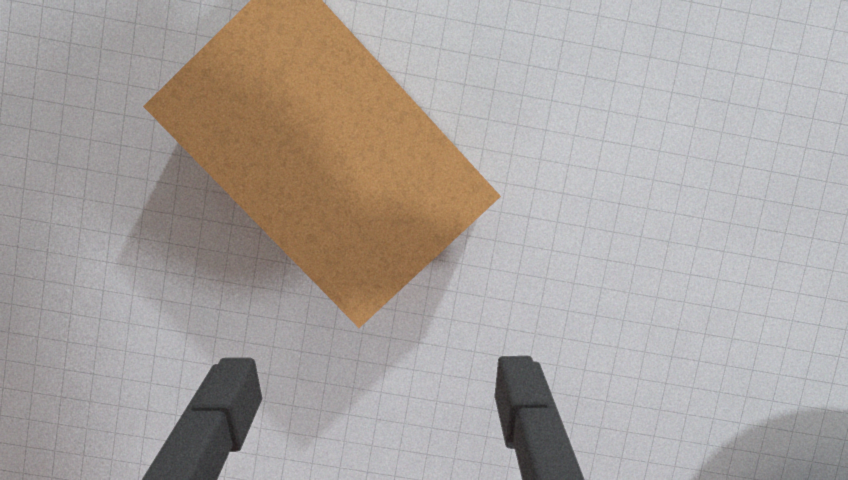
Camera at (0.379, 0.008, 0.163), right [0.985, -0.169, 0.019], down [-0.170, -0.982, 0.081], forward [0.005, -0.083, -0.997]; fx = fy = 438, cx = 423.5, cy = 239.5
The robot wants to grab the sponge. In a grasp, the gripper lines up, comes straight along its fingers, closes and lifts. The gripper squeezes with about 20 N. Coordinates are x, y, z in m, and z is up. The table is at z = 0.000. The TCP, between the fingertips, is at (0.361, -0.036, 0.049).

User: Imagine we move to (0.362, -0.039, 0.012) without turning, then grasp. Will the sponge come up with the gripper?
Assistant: No.
